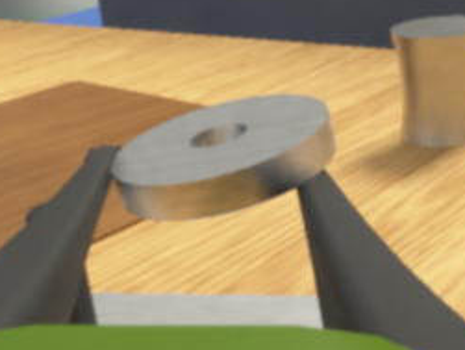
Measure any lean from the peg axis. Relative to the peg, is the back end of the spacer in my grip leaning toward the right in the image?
No

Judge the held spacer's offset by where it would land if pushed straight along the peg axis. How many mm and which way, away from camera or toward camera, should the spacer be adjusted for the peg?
6 mm away from the camera.

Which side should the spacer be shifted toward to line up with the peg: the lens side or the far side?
the far side

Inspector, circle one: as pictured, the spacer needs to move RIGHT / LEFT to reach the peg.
Left

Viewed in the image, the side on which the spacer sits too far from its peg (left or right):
Right
